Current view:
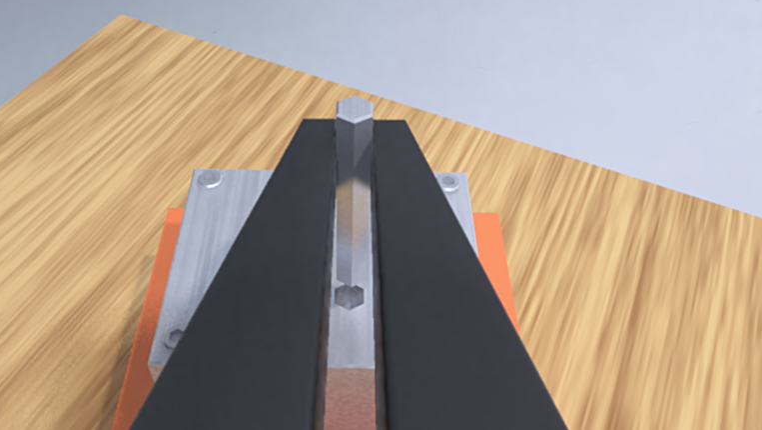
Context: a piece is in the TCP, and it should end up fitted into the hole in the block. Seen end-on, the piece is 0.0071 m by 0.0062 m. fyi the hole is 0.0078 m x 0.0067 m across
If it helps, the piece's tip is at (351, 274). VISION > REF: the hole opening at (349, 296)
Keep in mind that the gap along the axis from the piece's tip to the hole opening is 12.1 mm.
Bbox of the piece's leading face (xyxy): [338, 263, 364, 285]
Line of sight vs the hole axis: 35°
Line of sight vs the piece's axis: 36°
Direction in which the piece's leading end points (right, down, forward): [-0.01, 0.71, 0.70]
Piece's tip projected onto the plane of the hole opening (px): (351, 306)

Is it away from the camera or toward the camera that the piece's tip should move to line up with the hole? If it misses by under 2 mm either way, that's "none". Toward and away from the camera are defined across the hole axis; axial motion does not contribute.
Away

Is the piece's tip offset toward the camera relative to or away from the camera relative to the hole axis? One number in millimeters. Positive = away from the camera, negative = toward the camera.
-2.9
